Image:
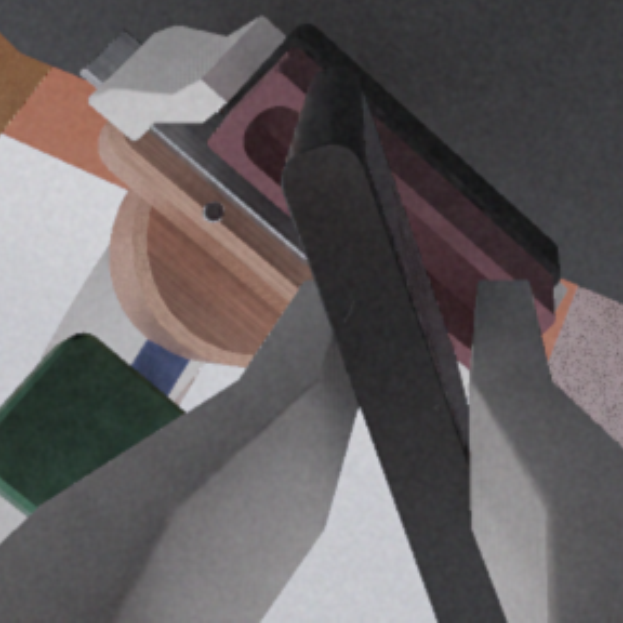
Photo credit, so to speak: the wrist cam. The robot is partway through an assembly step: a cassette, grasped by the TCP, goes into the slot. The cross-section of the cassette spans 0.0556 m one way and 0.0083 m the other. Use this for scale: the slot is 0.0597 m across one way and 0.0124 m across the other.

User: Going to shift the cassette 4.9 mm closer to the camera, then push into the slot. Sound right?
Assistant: Not yet. That move goes the wrong way. Swing the cassette's rear end 6° left and 14° farther from the camera, pivoting on its leading end. Turn it 28° counterclockwise, as seen from its rear end. Move the cassette 4.9 mm farther from the camera. Then guide it straight in.
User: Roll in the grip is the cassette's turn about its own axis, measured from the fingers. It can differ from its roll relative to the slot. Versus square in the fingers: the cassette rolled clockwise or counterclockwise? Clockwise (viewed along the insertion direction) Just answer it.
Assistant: Counterclockwise
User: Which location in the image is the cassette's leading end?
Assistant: (384, 228)
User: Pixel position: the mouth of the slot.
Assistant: (385, 233)
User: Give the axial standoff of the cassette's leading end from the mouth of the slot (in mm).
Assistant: 7.2
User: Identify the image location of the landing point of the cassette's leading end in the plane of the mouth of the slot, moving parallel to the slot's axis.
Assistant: (389, 207)
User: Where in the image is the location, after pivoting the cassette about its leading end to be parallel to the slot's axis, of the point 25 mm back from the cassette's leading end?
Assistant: (360, 316)
